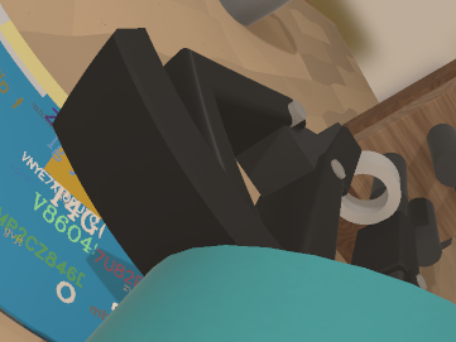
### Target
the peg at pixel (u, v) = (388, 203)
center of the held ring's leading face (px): [365, 181]
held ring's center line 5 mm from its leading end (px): [364, 188]
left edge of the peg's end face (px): [369, 200]
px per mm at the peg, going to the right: 2.7
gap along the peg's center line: 6 mm
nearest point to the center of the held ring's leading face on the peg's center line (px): [387, 212]
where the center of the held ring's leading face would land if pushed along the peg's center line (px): [367, 174]
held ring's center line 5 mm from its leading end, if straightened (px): [364, 187]
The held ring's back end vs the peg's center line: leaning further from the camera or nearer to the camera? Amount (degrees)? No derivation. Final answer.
3 degrees further
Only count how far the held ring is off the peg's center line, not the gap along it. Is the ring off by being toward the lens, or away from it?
Toward the lens, 11 mm.
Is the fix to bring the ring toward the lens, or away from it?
Away from the lens, 11 mm.
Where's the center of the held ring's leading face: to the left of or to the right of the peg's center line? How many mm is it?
9 mm left
